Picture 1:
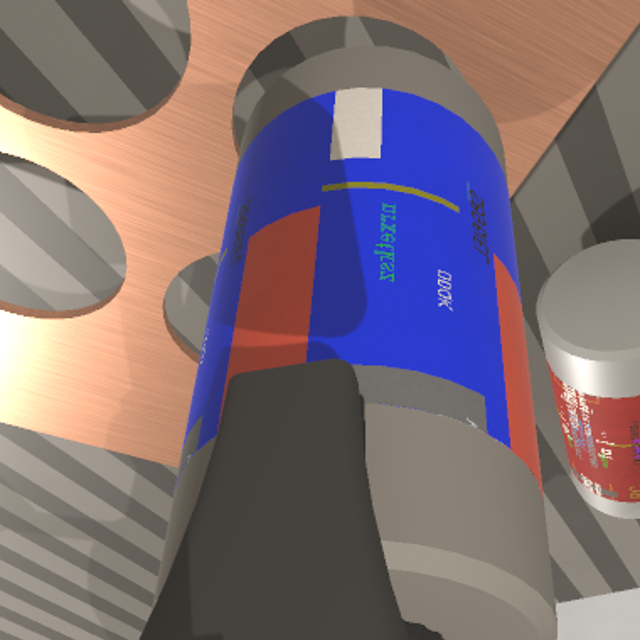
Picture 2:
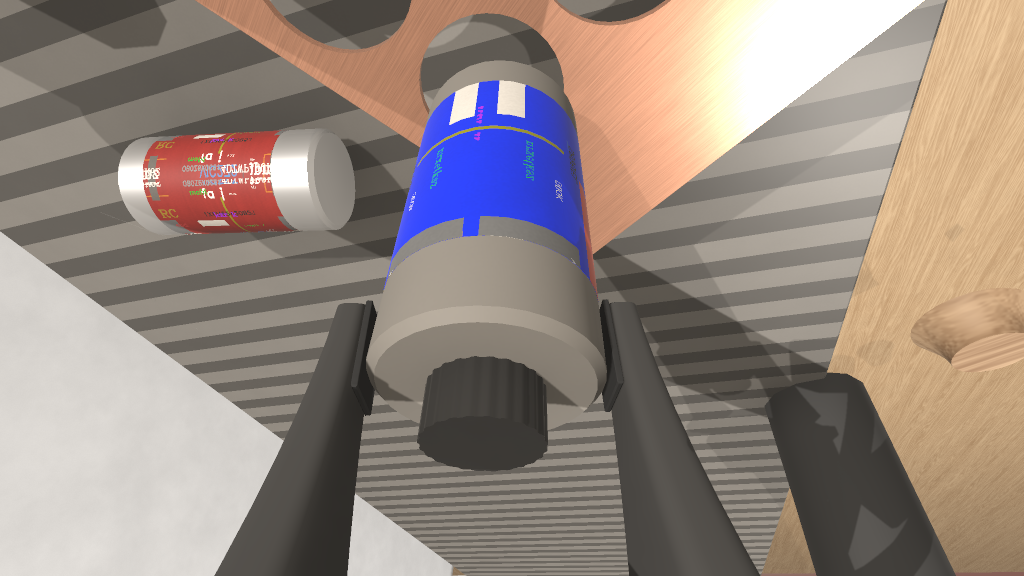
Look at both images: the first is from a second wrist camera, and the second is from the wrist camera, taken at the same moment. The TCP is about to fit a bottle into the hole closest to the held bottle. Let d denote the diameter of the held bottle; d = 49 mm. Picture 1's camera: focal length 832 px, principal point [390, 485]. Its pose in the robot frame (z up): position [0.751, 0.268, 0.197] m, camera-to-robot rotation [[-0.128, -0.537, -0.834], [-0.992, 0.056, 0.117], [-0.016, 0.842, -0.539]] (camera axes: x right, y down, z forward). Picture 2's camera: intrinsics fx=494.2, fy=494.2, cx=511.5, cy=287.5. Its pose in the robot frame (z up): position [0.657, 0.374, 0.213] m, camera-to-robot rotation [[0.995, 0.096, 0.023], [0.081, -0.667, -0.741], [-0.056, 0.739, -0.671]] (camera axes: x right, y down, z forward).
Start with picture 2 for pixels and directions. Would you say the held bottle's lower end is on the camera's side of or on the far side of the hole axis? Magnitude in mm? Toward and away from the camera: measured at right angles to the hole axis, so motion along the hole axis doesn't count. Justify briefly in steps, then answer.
Picture 2: leading end at [502, 131], hole at [491, 91]
Picture 1: leading end at [373, 170], hole at [356, 140]
Let g be the gap along the axis, d the offset away from picture 2's camera, and s the offset to the right in picture 2
s ≈ 5.7 mm
In picture 2 it looks 11.5 mm out along the axis: 0.45 g + 0.89 d - 0.03 s = 11.5
In picture 1 it looks 4.9 mm out along the axis: 0.57 g - 0.11 d - 0.81 s = 4.9
Solving: g = 17.5 mm, d = 4.3 mm
Answer: 4.3 mm to the far side
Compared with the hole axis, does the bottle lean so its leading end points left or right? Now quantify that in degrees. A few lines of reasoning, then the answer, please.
Leading end at [502, 131]
50 mm back along its center line: [495, 232]
If it were straight, that would be at [489, 230]
The difference has a component of 7.0 px right
At about 3.75 px/mm, that's 7.0 / 3.75 = 1.9 mm
Its tail end leans asin(1.9 / 50) = 2° that way, so its leading end points left
Answer: 2 degrees left
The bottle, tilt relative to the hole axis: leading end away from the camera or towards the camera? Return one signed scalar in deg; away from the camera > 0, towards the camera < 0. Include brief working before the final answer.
Leading end at [502, 131]
50 mm back along its center line: [495, 232]
If it were straight, that would be at [489, 230]
The difference has a component of 1.0 px away from the camera
At about 2.82 px/mm, that's 1.0 / 2.82 = 0.4 mm
Its tail end leans asin(0.4 / 50) = 0° that way
Answer: 0
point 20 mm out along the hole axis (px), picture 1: [352, 205]
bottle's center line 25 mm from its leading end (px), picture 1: [369, 259]
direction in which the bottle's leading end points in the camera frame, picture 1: [0.01, -0.82, 0.57]
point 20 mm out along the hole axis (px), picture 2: [486, 120]
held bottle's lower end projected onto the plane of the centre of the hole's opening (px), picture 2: [505, 105]
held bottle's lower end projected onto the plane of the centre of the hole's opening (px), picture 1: [375, 114]
